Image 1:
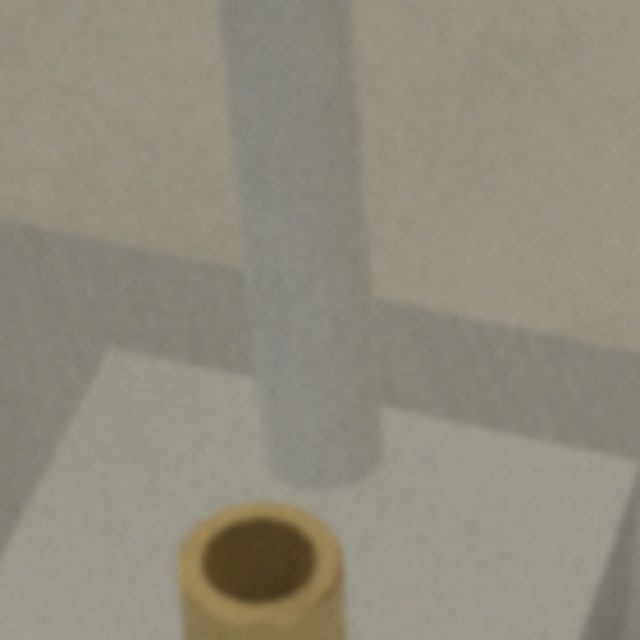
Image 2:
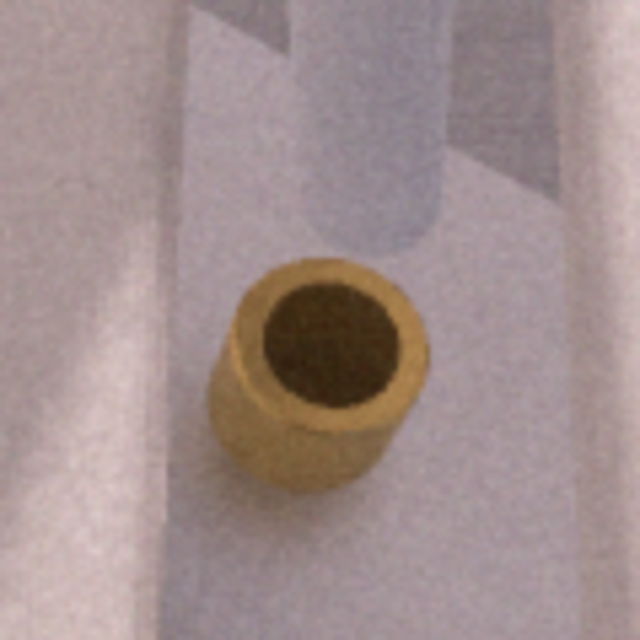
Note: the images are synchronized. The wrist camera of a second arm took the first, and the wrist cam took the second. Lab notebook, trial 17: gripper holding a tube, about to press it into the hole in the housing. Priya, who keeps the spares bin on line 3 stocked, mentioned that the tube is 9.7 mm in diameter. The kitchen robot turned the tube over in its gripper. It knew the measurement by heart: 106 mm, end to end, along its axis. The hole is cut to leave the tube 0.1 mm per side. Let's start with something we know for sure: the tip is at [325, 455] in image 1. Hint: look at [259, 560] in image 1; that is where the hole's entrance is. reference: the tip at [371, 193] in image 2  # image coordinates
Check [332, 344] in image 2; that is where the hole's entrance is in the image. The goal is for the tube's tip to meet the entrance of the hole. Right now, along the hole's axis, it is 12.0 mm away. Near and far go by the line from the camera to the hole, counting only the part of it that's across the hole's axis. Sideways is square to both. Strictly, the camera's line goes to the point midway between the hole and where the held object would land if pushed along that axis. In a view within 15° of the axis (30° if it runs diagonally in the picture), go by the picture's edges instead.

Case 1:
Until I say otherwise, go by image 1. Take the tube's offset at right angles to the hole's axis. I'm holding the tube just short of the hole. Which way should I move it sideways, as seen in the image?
Left.
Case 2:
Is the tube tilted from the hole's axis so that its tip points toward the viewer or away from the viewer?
toward
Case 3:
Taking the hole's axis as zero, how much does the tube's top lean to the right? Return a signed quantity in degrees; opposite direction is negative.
-2
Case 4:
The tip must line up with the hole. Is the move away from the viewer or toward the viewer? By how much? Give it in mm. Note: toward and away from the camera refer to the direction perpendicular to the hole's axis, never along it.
0.3 mm toward
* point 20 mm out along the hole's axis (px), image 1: [244, 392]
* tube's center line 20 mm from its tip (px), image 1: [305, 240]
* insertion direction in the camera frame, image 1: [-0.03, 0.59, 0.81]
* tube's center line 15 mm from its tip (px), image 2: [371, 83]
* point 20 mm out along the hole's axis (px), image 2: [392, 219]
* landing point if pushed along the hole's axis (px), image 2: [337, 268]
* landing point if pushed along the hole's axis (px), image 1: [330, 553]
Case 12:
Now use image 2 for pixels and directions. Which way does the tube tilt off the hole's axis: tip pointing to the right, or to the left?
right
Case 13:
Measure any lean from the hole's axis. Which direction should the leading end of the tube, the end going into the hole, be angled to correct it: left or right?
left
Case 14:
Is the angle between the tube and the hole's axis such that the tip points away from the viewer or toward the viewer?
away
